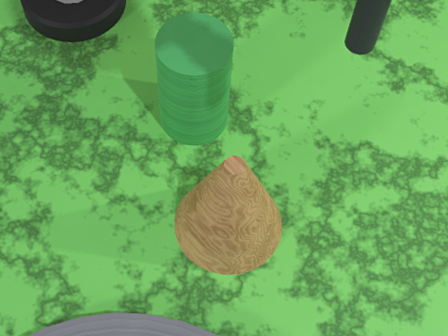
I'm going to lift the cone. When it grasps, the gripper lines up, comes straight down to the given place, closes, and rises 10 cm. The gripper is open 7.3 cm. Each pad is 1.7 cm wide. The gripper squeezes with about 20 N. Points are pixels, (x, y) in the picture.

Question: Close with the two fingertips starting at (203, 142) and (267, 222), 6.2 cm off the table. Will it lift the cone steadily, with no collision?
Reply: Yes.
